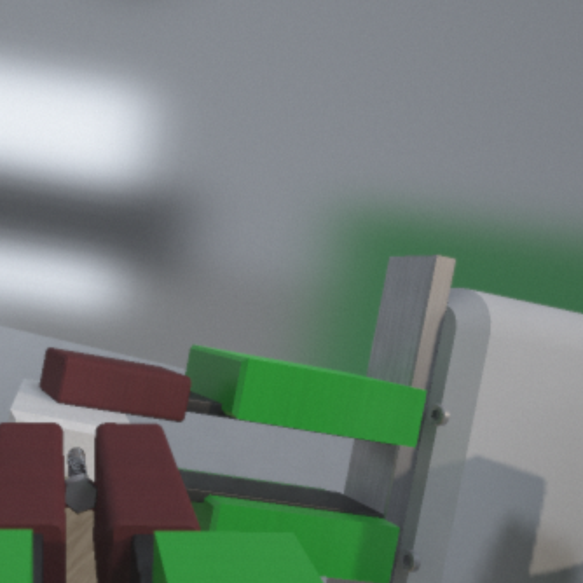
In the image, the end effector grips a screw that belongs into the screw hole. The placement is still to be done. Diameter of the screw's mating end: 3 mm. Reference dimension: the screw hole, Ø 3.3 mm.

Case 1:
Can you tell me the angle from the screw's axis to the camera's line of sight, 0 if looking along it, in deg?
11

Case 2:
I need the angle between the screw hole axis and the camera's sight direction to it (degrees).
12

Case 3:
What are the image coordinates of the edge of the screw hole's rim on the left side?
x=67, y=456

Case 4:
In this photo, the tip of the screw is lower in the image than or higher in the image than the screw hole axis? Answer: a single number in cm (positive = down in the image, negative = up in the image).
-0.10

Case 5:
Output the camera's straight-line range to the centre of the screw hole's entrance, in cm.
13.3 cm

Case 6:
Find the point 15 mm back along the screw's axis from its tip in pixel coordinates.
x=78, y=476

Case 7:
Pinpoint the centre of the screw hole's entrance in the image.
x=76, y=456

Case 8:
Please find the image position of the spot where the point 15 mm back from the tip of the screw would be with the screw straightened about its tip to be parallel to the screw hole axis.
x=78, y=477

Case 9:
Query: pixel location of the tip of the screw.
x=75, y=456

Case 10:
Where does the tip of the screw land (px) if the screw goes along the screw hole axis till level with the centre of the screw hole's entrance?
x=75, y=451

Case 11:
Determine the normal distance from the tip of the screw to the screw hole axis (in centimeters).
0.10
